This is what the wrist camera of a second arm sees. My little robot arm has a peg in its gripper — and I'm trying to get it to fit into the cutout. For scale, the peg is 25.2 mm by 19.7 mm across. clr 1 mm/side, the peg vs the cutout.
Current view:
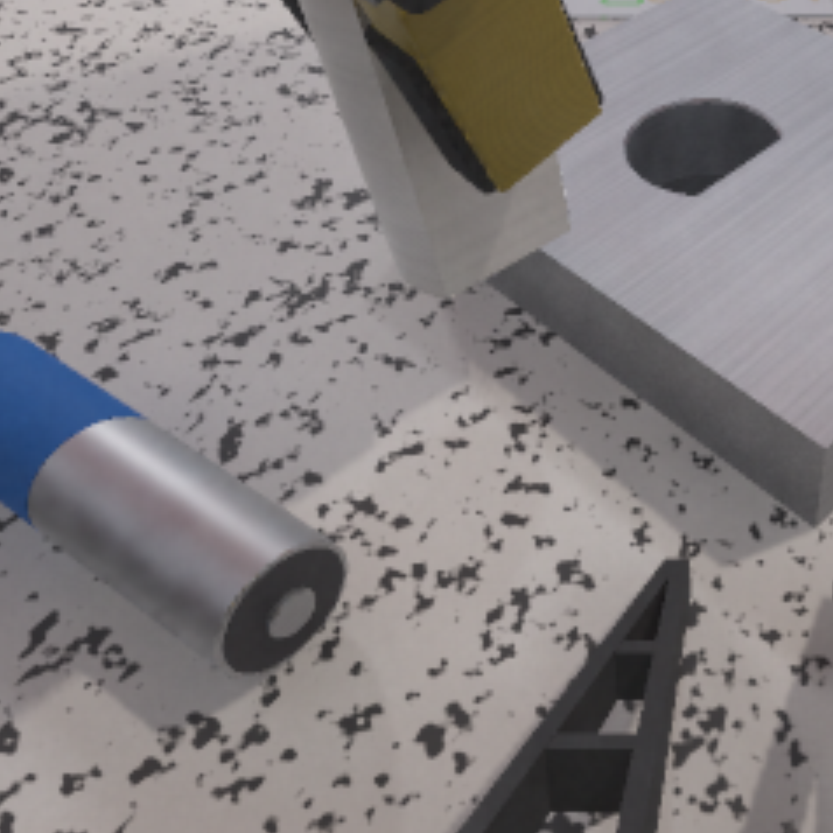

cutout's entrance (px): [705, 144]
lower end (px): [485, 246]
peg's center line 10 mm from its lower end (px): [470, 191]
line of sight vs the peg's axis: 50.6 degrees
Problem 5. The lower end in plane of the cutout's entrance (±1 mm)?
no
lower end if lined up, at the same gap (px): [704, 121]
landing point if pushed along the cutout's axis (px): [491, 269]
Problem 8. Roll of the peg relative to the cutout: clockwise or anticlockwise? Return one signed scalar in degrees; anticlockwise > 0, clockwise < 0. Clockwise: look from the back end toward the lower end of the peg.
-4.0
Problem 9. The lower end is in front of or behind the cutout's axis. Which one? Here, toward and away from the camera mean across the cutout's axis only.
in front
